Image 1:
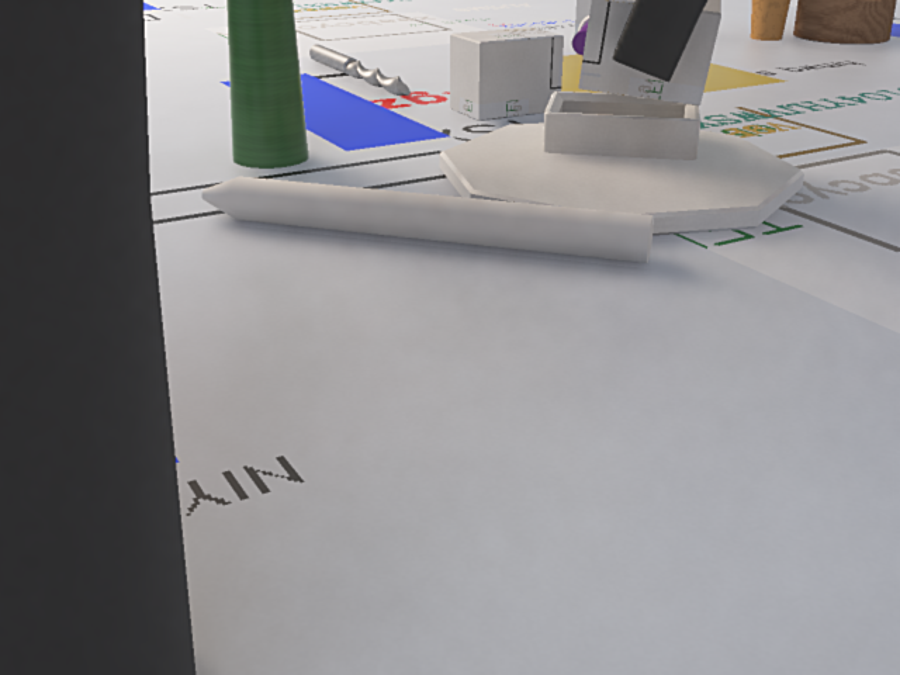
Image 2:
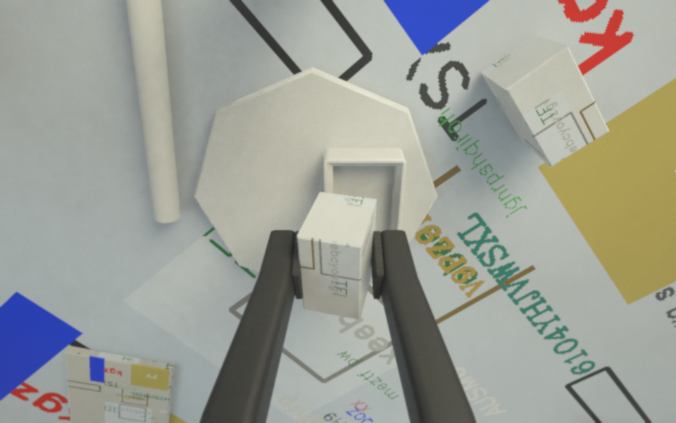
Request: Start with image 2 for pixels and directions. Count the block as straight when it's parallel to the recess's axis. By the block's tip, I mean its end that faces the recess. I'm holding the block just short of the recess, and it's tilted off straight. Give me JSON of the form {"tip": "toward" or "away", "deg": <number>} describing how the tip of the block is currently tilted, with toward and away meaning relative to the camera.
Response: {"tip": "toward", "deg": 5}
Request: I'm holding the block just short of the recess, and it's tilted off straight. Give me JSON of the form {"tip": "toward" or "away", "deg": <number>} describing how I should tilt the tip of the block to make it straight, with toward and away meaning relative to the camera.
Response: {"tip": "away", "deg": 5}
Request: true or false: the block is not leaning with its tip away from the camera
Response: true
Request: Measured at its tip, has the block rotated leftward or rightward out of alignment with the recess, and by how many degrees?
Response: Rightward, 15°
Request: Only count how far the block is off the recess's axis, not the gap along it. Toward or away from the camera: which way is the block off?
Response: Away from the camera
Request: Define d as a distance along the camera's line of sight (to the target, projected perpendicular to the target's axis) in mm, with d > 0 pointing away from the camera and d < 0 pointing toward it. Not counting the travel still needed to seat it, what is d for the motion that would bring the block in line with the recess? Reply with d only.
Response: -3.6
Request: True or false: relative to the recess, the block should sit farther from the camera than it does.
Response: False
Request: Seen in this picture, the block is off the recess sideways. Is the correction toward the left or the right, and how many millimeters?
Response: Toward the right, 6.0 mm
